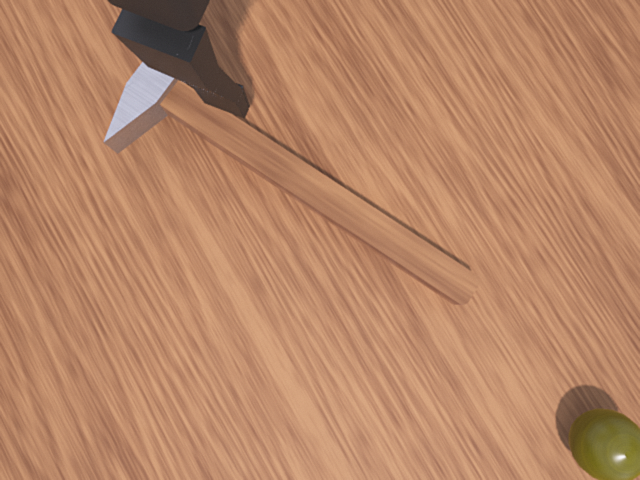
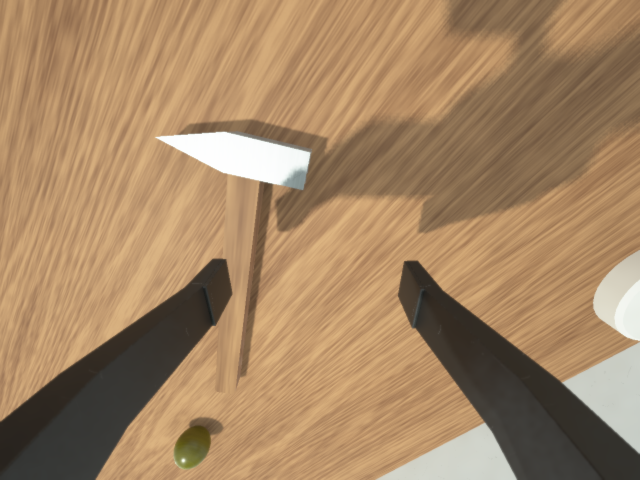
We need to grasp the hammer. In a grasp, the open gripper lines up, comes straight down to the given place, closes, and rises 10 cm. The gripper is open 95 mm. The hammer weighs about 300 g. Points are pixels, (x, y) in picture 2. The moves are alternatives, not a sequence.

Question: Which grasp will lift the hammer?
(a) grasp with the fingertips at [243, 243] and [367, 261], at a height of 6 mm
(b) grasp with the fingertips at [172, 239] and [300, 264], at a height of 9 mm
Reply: (b)
